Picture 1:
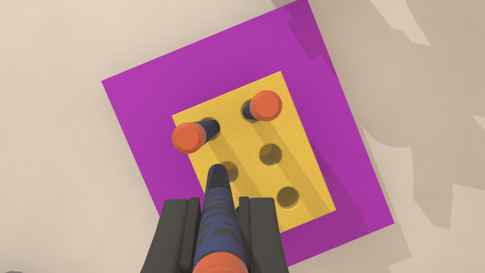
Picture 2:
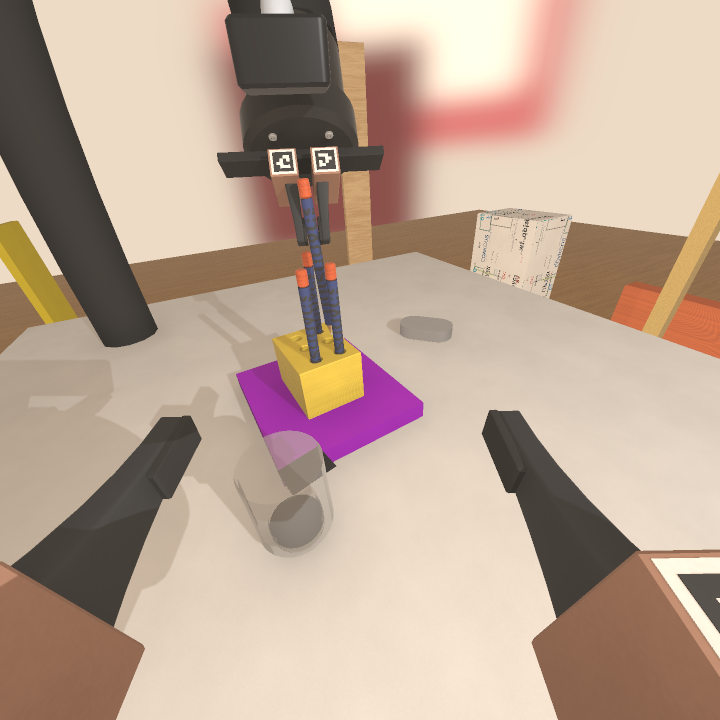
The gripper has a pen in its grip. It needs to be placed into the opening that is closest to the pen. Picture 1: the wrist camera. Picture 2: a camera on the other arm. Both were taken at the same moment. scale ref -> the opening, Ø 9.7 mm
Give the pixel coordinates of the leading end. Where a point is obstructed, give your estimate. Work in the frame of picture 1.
(217, 169)
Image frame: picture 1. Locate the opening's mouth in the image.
(226, 172)
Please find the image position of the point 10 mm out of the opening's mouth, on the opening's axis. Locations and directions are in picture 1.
(226, 176)
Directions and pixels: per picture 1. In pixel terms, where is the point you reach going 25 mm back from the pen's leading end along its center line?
(217, 180)
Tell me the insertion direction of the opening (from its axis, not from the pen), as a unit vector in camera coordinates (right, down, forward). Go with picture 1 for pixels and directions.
[-0.02, -0.05, 1.00]
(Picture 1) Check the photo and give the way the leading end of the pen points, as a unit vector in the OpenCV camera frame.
[-0.07, -0.05, 1.00]
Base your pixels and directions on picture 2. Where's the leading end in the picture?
(332, 334)
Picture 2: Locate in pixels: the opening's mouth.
(328, 340)
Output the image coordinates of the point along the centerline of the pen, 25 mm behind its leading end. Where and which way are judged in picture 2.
(326, 306)
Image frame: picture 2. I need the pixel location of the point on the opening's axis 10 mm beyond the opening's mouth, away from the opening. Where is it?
(326, 329)
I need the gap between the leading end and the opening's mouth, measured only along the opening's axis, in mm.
6.5 mm
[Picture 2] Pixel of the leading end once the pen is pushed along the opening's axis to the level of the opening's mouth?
(332, 341)
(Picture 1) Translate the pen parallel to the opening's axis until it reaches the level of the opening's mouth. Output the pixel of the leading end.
(218, 167)
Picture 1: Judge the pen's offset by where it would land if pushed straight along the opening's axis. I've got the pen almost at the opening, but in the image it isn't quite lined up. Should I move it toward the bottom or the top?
bottom
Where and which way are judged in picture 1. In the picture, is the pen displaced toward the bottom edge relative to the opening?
No
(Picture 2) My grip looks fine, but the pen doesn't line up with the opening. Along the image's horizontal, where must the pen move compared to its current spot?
To the left of it.
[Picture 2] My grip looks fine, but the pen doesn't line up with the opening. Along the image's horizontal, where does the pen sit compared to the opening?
To the right of it.
